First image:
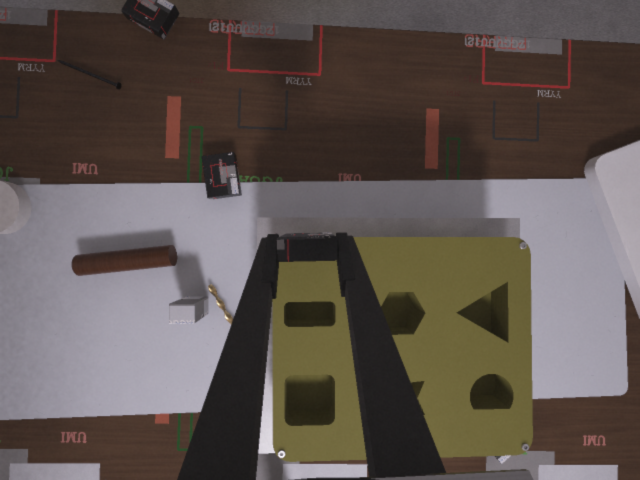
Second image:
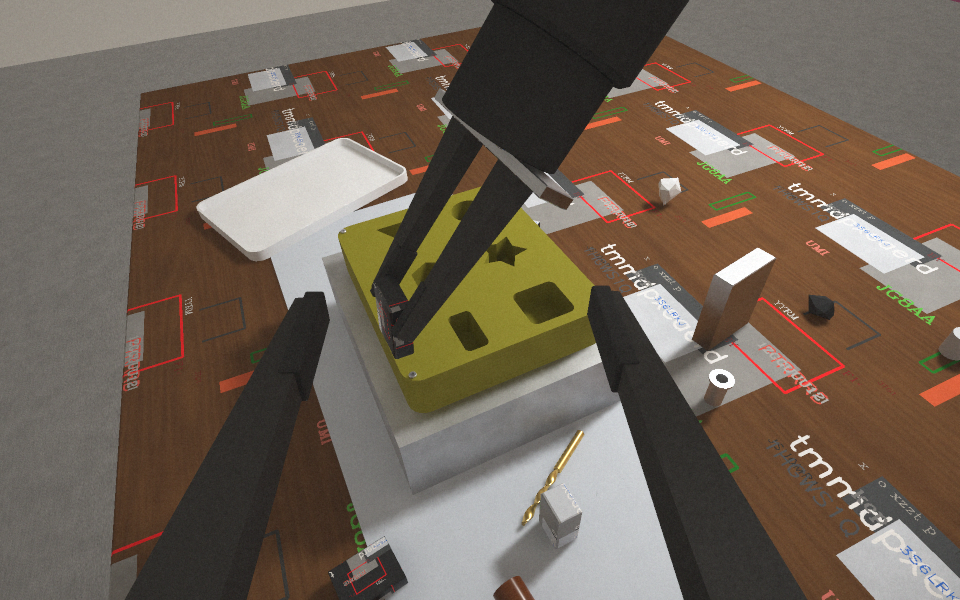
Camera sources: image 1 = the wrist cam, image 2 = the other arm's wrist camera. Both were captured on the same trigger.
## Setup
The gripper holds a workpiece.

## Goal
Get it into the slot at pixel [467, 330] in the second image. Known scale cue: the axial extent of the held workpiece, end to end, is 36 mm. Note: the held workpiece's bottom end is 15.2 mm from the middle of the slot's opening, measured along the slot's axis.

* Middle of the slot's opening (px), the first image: (309, 314)
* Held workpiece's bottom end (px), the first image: (308, 243)
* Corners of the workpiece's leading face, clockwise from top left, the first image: (283, 233), (333, 232), (333, 252), (284, 253)
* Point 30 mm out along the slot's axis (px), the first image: (310, 326)
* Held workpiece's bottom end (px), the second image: (396, 339)
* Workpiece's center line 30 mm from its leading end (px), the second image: (392, 301)
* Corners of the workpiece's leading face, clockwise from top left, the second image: (378, 326), (397, 320), (415, 353), (395, 360)
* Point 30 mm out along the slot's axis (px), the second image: (464, 294)
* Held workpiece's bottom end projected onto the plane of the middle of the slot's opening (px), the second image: (400, 356)
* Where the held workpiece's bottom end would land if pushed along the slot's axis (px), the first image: (308, 243)

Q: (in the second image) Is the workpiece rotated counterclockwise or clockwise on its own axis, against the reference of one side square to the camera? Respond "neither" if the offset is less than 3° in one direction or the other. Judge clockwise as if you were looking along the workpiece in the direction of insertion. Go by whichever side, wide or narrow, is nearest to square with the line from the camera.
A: Counterclockwise

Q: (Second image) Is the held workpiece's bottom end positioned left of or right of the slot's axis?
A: Left

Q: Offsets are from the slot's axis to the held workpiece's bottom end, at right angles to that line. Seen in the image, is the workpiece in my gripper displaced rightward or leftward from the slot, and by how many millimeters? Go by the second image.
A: Leftward, 41.8 mm

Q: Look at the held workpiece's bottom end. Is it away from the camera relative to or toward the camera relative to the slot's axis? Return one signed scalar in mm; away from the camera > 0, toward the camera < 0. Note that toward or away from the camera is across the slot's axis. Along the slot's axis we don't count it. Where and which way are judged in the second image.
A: -12.0

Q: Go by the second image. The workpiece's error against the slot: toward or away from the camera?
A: Toward
